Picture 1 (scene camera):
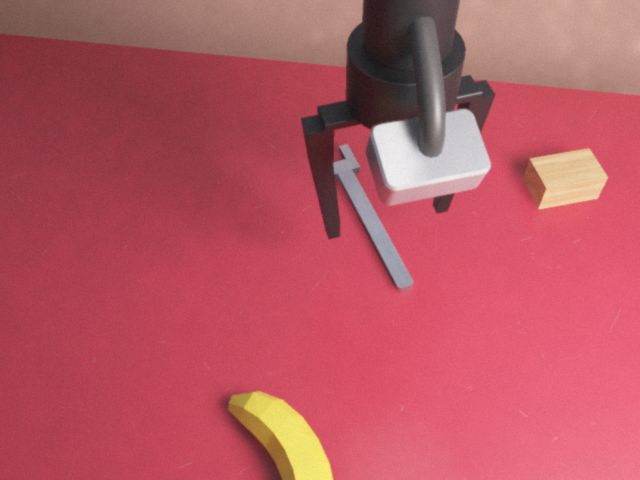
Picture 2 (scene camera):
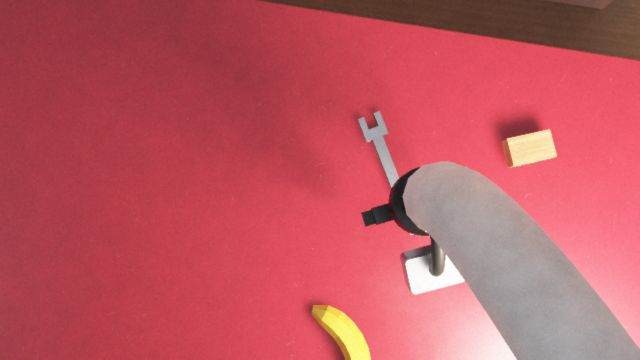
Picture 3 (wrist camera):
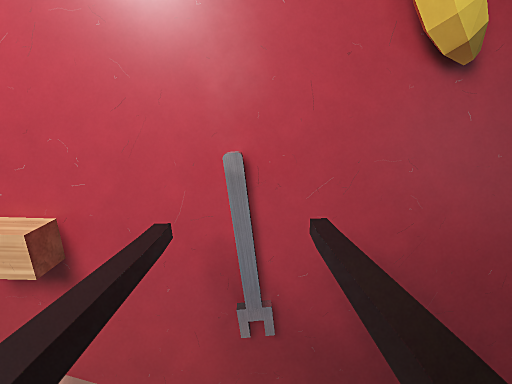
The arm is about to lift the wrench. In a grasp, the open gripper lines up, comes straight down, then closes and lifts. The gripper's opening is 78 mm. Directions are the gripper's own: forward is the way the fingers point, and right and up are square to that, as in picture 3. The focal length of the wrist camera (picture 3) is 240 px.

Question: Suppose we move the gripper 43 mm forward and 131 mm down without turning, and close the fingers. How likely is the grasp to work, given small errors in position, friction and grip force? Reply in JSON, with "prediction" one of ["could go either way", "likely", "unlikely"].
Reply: {"prediction": "could go either way"}
